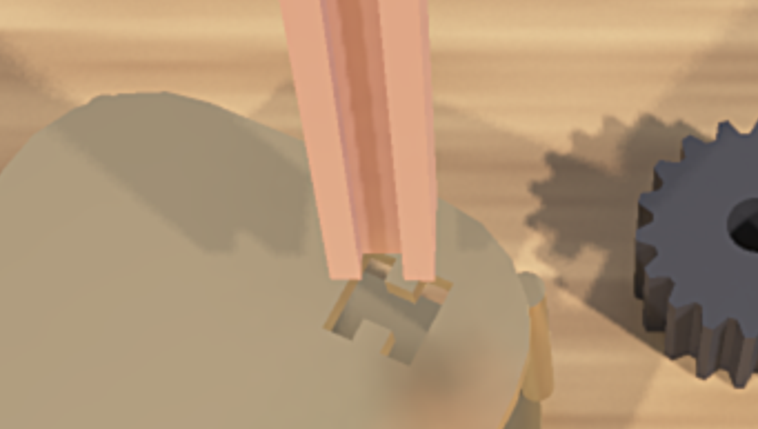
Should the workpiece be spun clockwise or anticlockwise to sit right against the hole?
clockwise

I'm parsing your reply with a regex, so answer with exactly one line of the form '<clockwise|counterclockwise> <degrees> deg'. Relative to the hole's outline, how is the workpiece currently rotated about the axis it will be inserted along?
counterclockwise 26 deg

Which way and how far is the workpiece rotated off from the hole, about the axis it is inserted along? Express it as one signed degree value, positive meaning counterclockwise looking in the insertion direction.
+26°

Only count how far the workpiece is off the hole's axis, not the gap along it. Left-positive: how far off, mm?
-2 mm

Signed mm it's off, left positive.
-2 mm

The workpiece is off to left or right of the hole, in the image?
Right

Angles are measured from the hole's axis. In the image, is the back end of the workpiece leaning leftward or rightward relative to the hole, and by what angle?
Rightward, 5°

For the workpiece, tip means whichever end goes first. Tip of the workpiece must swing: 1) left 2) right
2

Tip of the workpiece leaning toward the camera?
Yes

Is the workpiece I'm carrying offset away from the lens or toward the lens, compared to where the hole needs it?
It's offset toward the lens.

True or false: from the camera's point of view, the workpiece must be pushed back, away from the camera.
True

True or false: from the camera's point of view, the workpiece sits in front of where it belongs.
True
